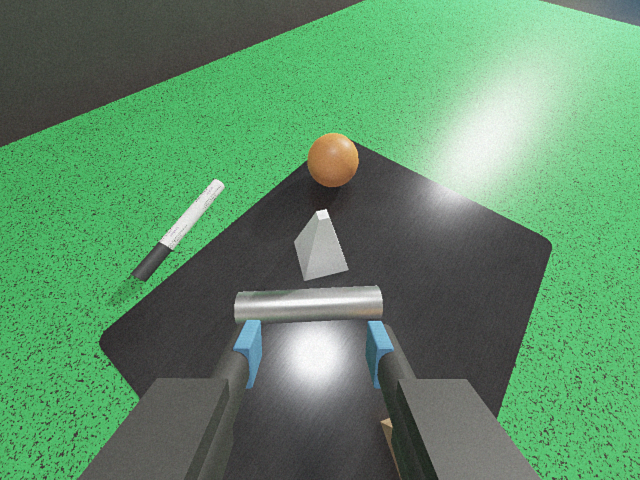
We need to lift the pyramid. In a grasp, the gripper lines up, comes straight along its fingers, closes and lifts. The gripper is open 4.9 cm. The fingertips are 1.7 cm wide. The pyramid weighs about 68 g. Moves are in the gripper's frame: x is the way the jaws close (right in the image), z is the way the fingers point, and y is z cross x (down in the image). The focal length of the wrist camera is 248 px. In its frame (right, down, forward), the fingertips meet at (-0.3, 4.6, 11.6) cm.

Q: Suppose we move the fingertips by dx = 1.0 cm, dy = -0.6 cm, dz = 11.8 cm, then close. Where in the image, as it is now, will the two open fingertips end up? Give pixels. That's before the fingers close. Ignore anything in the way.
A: (299, 252) and (352, 252)

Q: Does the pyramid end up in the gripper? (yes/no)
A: no

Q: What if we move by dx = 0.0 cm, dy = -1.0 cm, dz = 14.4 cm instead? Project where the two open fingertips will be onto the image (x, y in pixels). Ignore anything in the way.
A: (291, 240) and (339, 241)

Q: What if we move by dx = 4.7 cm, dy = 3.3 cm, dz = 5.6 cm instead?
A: (345, 329) and (413, 329)

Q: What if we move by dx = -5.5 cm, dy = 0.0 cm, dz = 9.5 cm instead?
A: (219, 266) and (278, 266)

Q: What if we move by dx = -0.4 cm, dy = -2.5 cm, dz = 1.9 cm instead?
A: (260, 272) and (355, 273)

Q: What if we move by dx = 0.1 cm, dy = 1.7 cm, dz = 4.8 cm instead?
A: (280, 315) and (352, 316)

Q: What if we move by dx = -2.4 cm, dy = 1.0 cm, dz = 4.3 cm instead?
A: (238, 310) and (315, 310)

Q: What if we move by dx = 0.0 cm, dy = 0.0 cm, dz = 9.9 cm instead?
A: (286, 265) and (343, 266)

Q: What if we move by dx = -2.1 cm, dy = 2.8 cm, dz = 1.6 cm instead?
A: (231, 362) and (320, 363)
